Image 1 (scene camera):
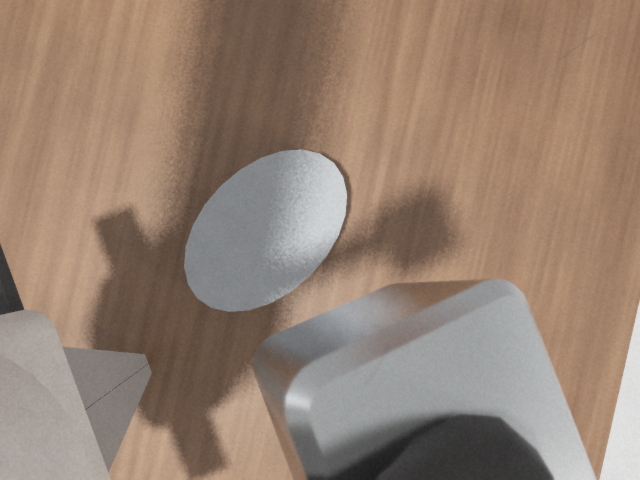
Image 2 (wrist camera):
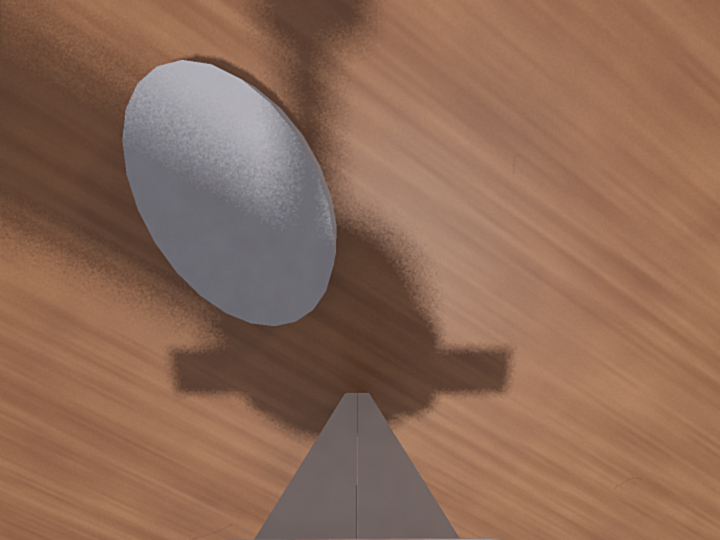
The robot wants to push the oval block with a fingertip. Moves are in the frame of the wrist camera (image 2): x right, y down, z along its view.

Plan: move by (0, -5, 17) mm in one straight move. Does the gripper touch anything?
Yes
